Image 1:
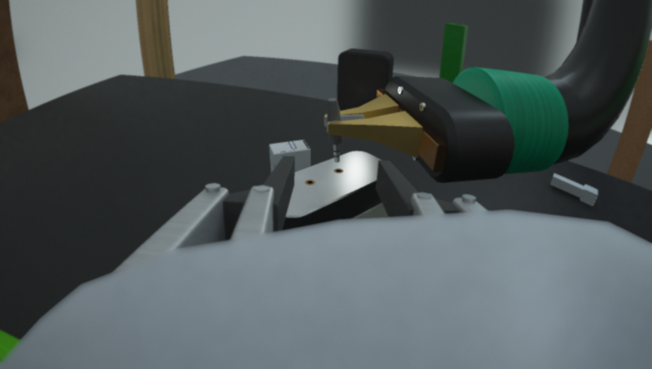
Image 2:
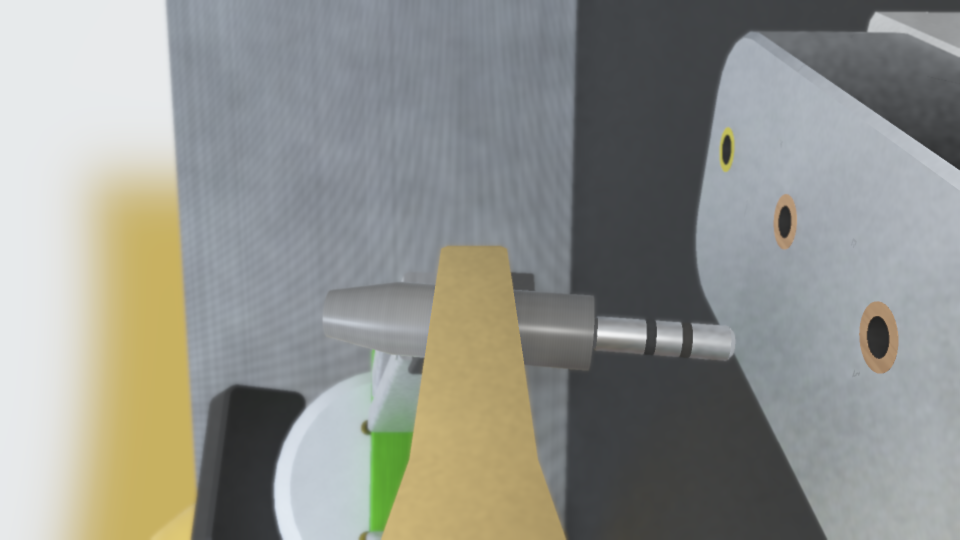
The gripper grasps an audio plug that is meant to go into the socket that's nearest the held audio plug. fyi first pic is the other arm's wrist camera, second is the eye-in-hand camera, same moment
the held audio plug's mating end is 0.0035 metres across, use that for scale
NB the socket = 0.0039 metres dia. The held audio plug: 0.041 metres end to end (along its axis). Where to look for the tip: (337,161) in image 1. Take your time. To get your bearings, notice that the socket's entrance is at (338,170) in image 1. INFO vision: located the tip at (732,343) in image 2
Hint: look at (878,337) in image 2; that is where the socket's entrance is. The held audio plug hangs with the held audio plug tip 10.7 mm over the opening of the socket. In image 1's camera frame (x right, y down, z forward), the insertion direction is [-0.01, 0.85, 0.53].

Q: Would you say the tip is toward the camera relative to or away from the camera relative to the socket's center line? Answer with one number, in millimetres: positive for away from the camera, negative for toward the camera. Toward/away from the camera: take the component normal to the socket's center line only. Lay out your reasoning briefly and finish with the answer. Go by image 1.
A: Image 1: tip at (337,161), socket at (338,170)
Image 2: tip at (732,343), socket at (878,337)
Let g be the gap along the axis, d the offset away from image 1's camera, and s the offset to the right in image 1
s ≈ -1.1 mm
In image 1 it looks 5.7 mm out along the axis: 0.87 g + 0.49 d = 5.7
In image 2 it looks 12.9 mm out along the axis: 0.88 g - 0.46 d - 0.11 s = 12.9
Solving: g = 10.7 mm, d = -7.3 mm
=> -7.3
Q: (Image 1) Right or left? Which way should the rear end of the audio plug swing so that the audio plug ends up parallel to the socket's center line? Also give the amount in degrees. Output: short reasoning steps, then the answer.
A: Tip at (337,161)
30 mm back along its center line: (333,117)
If it were straight, that would be at (338,116)
The difference has a component of 4.8 px left
At about 1.73 px/mm, that's 4.8 / 1.73 = 2.8 mm
Its rear end leans asin(2.8 / 30) = 5° that way, so its tip points right
=> right, 5°
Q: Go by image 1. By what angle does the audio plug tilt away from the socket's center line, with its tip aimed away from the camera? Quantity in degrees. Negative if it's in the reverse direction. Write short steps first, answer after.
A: Tip at (337,161)
30 mm back along its center line: (333,117)
If it were straight, that would be at (338,116)
The difference has a component of 1.1 px toward the camera
At about 0.58 px/mm, that's 1.1 / 0.58 = 1.9 mm
Its rear end leans asin(1.9 / 30) = 4° that way, so its tip points away from the camera
=> 4
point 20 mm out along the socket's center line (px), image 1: (339,143)
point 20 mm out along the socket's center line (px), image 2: (656,337)
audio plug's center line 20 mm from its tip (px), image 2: (531,328)
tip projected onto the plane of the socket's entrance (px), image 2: (838,343)
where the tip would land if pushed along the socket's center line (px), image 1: (336,176)
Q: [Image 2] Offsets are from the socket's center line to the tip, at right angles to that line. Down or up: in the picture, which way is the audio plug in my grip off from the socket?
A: down
